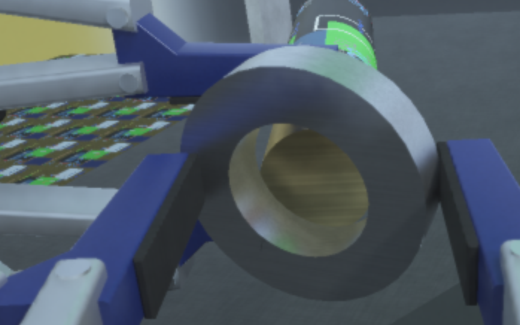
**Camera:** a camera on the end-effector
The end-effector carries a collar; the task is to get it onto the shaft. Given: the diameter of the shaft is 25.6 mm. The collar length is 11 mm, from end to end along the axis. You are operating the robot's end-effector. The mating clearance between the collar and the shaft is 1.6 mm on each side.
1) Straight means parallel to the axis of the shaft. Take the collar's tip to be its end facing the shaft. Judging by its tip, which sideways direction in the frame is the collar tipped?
Right

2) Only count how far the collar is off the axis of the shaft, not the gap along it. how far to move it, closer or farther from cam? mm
farther, 8.2 mm

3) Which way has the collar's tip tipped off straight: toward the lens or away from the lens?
Toward the lens, by 7.6°.
